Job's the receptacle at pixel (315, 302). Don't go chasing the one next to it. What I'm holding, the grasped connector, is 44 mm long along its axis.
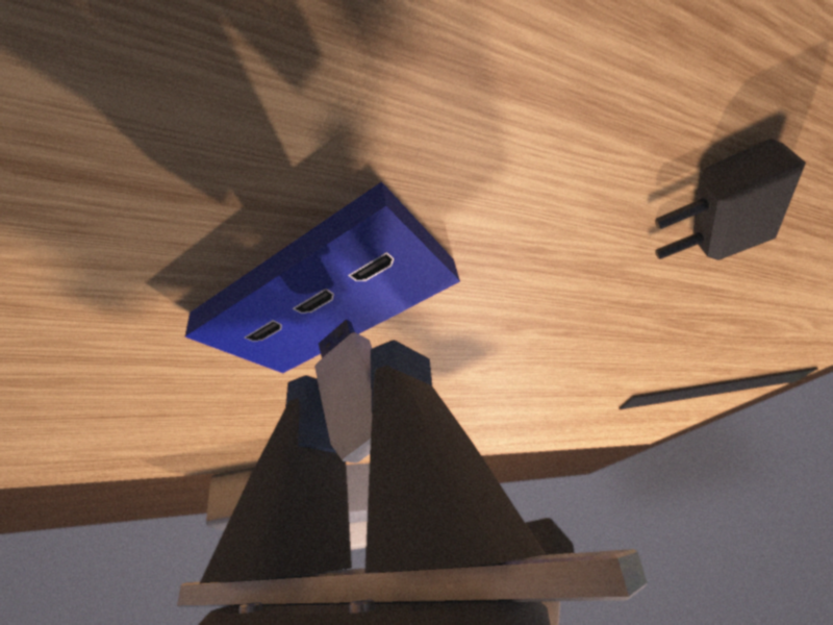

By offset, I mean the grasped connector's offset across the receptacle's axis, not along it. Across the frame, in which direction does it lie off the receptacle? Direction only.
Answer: right

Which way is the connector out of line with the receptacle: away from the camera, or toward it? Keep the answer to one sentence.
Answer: It is out of line away from the camera.

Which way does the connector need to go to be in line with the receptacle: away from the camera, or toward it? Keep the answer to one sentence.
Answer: It needs to go toward the camera.

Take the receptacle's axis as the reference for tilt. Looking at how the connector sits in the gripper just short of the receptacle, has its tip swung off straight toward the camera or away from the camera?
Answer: Its tip has swung 9.8° away from the camera.

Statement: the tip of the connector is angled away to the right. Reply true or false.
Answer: false

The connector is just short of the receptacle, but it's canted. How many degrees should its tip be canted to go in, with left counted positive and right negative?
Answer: -8.6°
